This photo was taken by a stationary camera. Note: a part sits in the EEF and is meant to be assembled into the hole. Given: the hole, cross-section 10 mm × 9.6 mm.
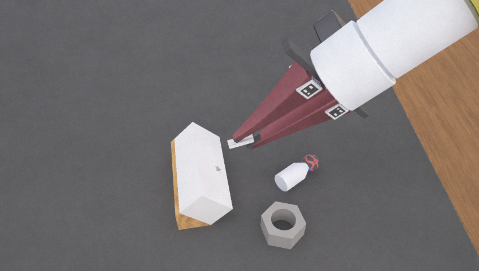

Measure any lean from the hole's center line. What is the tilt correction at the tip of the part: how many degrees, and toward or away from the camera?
25° away from the camera

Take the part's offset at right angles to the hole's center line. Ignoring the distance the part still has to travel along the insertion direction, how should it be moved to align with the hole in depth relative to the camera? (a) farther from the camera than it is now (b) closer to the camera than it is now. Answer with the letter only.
b

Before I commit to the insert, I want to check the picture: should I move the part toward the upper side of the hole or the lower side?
Move it toward the lower side in the picture.

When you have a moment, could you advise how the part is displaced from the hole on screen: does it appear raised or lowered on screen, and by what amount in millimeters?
Raised, 13.3 mm

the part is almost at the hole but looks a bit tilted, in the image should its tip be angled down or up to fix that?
its tip should be angled down.
